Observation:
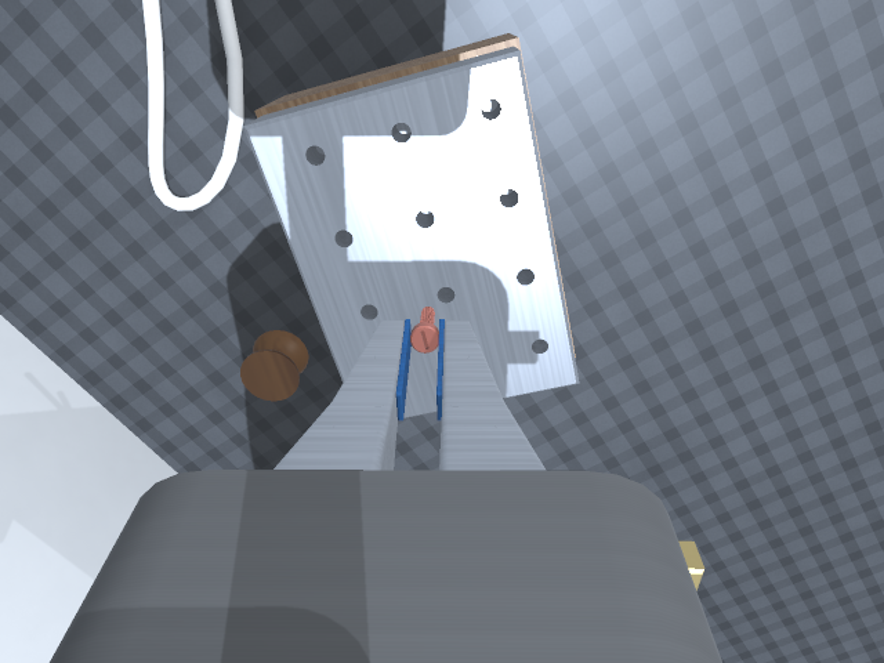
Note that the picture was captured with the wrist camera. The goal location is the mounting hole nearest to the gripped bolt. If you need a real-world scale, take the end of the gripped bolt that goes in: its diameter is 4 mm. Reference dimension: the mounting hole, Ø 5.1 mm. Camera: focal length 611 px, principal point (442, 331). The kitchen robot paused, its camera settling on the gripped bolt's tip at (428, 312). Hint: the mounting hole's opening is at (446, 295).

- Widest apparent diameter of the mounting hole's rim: 17 px
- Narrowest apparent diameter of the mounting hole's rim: 16 px
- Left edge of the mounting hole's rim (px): (437, 294)
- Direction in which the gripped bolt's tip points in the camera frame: [0.02, -0.35, 0.94]
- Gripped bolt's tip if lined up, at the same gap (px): (445, 301)
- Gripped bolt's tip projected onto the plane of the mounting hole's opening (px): (428, 306)
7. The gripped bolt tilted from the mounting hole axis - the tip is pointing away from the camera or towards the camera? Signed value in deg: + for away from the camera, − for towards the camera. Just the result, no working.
+8
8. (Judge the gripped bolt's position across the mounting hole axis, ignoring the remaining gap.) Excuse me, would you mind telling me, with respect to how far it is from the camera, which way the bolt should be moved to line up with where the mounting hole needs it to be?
Nearer the camera
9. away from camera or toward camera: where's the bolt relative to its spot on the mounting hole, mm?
away from camera, 4.0 mm
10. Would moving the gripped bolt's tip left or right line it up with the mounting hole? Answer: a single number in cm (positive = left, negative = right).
-0.49
